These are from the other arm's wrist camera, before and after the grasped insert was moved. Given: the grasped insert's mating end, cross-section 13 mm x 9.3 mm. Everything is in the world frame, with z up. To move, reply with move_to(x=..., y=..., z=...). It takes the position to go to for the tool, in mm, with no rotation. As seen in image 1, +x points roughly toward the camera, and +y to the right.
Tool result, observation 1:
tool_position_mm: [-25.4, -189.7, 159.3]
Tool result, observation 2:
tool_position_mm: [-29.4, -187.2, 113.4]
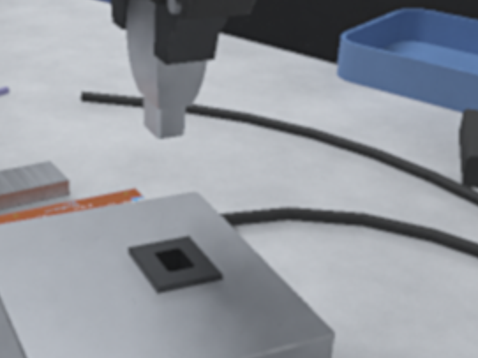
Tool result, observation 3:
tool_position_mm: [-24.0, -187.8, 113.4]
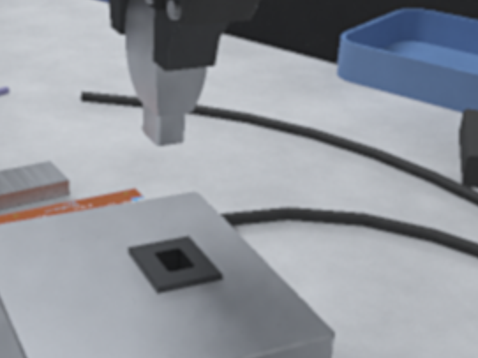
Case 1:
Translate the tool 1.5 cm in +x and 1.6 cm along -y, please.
move_to(x=-9.0, y=-203.8, z=113.4)
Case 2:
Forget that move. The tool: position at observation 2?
[-29.4, -187.2, 113.4]
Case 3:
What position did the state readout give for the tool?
[-24.0, -187.8, 113.4]
